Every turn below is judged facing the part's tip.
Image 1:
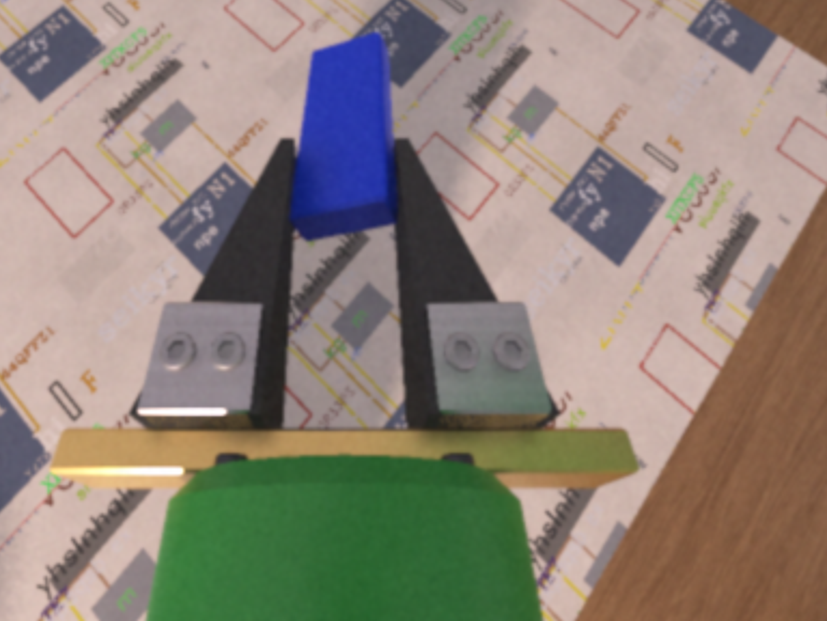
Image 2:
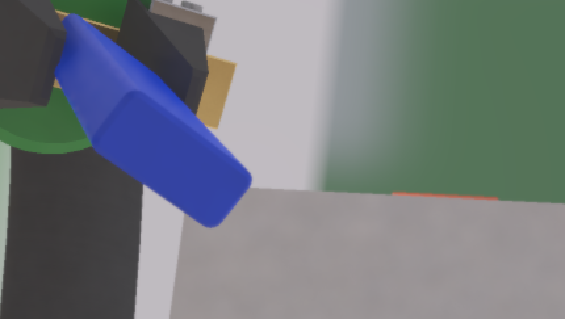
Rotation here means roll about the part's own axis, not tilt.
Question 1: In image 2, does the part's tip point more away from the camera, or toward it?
Toward

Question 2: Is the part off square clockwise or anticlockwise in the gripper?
Clockwise
